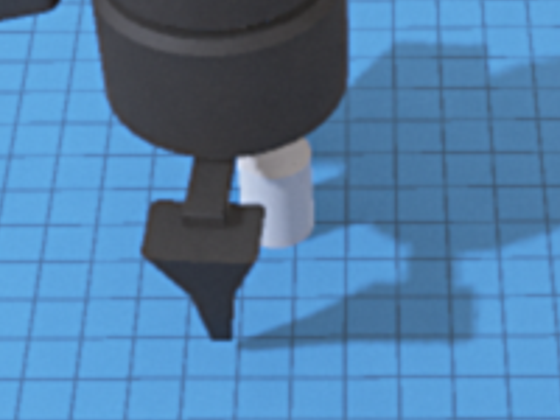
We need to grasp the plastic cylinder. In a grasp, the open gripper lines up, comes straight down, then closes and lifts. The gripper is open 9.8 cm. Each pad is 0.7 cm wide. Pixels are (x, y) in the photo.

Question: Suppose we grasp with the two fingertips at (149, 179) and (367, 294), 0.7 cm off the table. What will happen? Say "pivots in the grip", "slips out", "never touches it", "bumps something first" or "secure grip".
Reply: slips out
